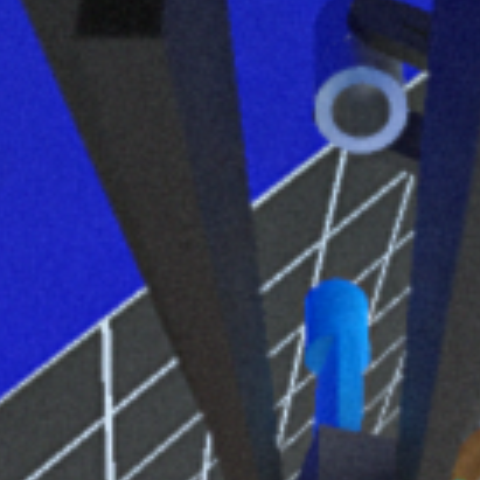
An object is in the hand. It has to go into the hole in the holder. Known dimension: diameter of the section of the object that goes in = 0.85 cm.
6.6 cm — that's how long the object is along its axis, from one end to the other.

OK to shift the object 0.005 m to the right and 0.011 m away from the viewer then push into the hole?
No. That move goes the wrong way. Tilt the object's rear end 4 deg toward the viewer, pivoting on its tip. Move the object 0.005 m to the right and 0.011 m toward the viewer. Then guide it straight in.
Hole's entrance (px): (361, 111)
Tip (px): (336, 301)
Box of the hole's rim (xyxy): [331, 83, 391, 138]
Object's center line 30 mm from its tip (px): (338, 469)
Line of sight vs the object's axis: 42 deg
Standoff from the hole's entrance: 0.030 m
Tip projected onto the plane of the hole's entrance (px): (331, 180)
